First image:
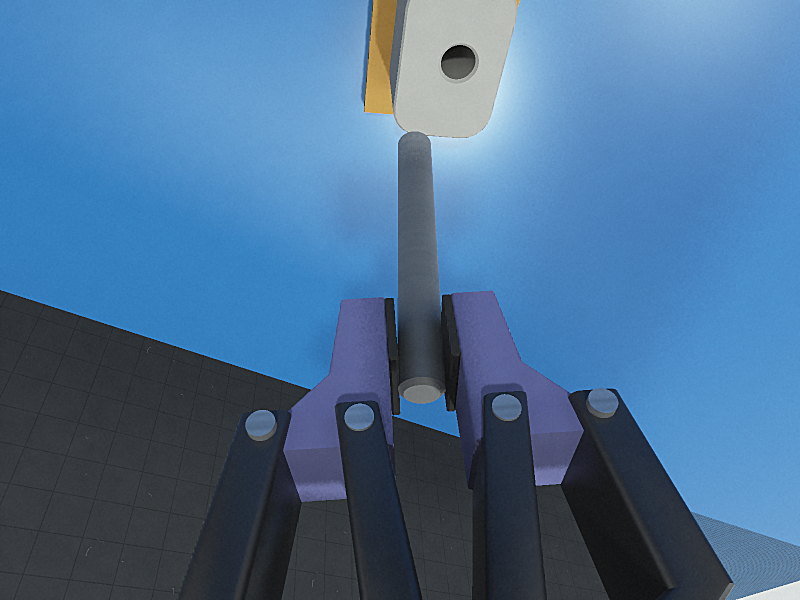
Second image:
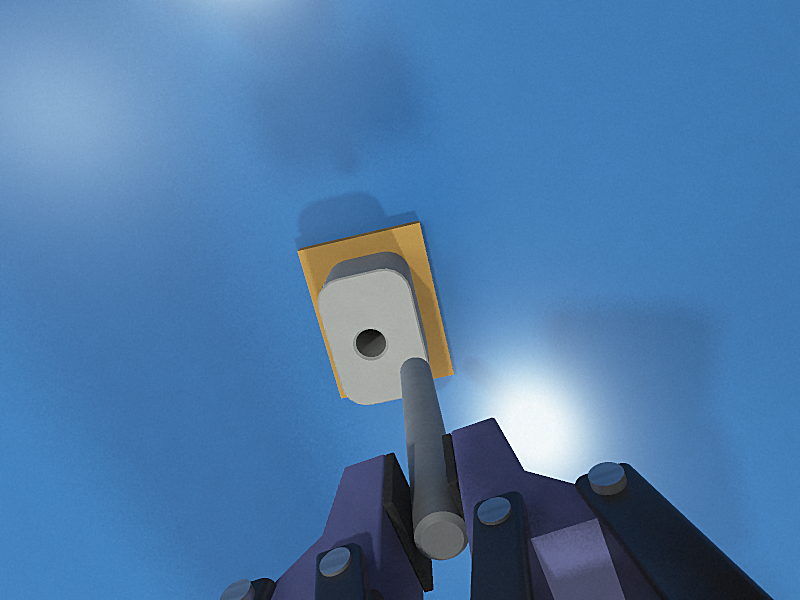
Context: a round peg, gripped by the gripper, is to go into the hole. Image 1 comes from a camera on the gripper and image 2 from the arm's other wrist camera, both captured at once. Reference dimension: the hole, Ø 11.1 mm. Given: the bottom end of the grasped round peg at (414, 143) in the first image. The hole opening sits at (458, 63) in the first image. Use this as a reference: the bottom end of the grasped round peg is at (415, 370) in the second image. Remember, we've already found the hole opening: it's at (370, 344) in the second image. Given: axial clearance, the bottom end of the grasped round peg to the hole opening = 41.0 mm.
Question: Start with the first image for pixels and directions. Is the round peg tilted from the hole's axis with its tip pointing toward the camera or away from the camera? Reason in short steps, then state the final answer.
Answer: If it were straight, the round peg would be seen about 32° from end-on
It's seen about 35° from end-on
Its tail end leans 35 - 32 = 3° away from the camera, so its tip points toward the camera
Answer: toward
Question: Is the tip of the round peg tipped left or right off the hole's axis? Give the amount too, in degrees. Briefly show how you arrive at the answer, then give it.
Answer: Tip at (414, 143)
50 mm back along its center line: (418, 282)
If it were straight, that would be at (433, 272)
The difference has a component of 17.5 px left
At about 4.68 px/mm, that's 17.5 / 4.68 = 3.7 mm
Its tail end leans asin(3.7 / 50) = 4° that way, so its tip points right
Answer: 4° right
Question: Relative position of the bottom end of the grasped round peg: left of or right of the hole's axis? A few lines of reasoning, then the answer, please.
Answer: Tip at (414, 143), hole at (458, 63)
Gap along the axis ≈ 41.0 mm
Pushed straight in, it lands at (404, 73)
Its miss has a component of 55.4 px left
Scale that way ≈ 3.17 px/mm
Offset = 55.4 / 3.17 = 17.5 mm
Answer: left
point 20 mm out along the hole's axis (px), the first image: (467, 94)
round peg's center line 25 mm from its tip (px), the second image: (420, 405)
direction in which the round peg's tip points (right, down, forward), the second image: [-0.03, -0.23, 0.97]
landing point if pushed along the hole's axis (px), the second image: (413, 322)
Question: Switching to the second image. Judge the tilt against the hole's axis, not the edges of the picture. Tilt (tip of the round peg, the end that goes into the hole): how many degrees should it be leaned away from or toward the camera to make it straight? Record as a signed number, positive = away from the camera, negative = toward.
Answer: -5°
